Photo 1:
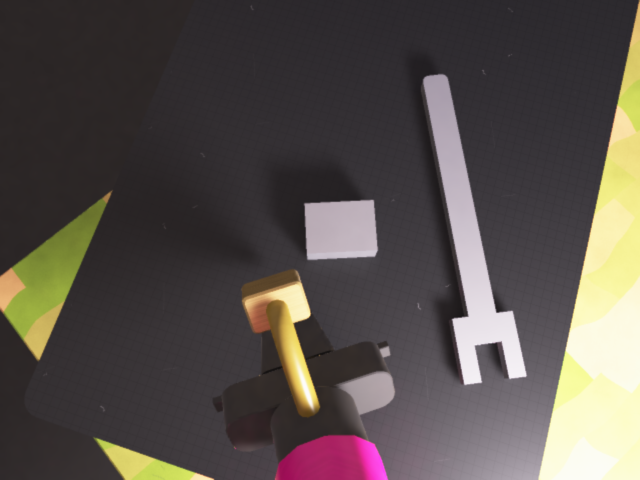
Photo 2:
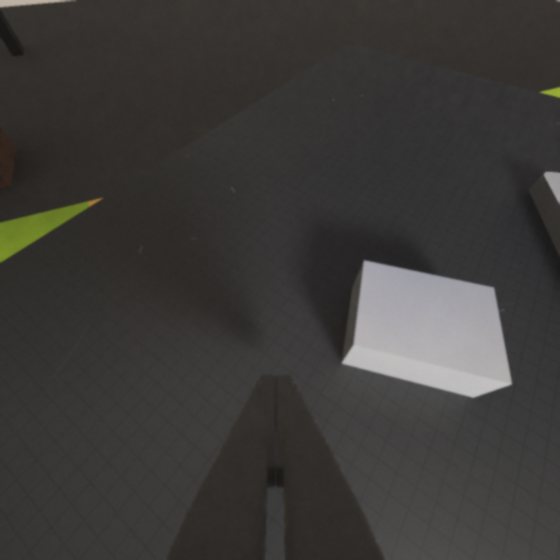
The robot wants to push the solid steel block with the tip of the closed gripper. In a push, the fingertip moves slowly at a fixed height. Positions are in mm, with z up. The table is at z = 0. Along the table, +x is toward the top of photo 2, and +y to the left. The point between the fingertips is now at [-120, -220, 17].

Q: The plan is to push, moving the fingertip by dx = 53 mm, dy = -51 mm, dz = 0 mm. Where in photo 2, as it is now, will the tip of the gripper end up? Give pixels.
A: [374, 277]

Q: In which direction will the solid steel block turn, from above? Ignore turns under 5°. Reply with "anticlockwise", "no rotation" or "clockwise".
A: clockwise
